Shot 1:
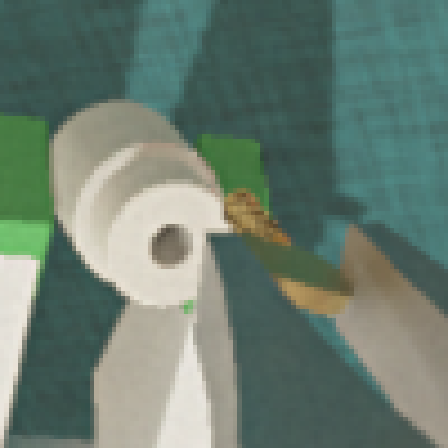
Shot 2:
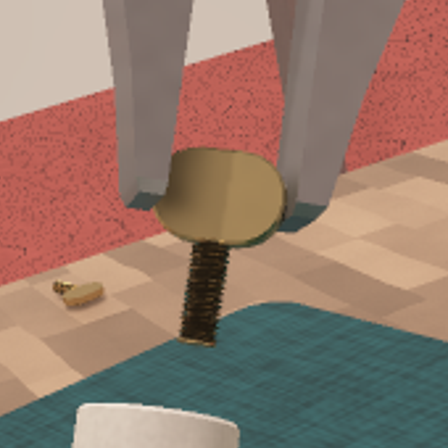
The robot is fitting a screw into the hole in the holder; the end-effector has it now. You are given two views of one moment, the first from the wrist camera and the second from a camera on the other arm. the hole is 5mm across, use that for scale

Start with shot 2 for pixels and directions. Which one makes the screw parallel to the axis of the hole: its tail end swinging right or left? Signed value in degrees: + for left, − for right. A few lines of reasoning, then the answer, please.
Tip at x=196, y=344
10 mm back along its center line: x=212, y=242
If it were straight, that would be at x=209, y=243
The difference has a component of 2.6 px right
At about 10.39 px/mm, that's 2.6 / 10.39 = 0.3 mm
Its tail end leans asin(0.3 / 10) = 2° that way, so its tip points left
So: 2
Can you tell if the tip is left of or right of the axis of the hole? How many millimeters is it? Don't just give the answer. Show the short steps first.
Tip at x=196, y=344, hole at x=158, y=416
Gap along the axis ≈ 8.2 mm
Pushed straight in, it lands at x=185, y=429
Its miss has a component of 28.1 px right
Scale that way ≈ 10.8 px/mm
Offset = 28.1 / 10.8 = 2.6 mm
So: right, 2.6 mm
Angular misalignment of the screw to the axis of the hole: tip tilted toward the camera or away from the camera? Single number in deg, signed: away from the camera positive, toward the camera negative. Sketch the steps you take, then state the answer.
Tip at x=196, y=344
10 mm back along its center line: x=212, y=242
If it were straight, that would be at x=209, y=243
The difference has a component of 1.7 px toward the camera
At about 2.26 px/mm, that's 1.7 / 2.26 = 0.8 mm
Its tail end leans asin(0.8 / 10) = 5° that way, so its tip points away from the camera
So: 5
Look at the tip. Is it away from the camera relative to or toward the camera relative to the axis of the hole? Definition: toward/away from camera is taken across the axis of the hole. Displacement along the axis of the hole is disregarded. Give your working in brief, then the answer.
Shot 2: tip at x=196, y=344, hole at x=158, y=416
Shot 1: tip at x=237, y=206, hole at x=172, y=246
Let g be the gap along the axis, d the offset away from shot 2's camera, and s the offset to the right in shot 2
s ≈ 2.6 mm
In shot 2 it looks 7.3 mm out along the axis: 0.99 g - 0.11 d = 7.3
In shot 1 it looks 7.8 mm across the axis (right is positive): 0.74 d + 0.67 s = 7.8
Solving: g = 8.3 mm, d = 8.2 mm
So: away
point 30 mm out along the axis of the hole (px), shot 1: x=270, y=376
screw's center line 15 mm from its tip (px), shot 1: x=292, y=277
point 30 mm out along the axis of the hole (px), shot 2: x=200, y=98
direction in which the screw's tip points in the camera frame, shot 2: [-0.16, 0.99, -0.06]
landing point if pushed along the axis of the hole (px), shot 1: x=211, y=177
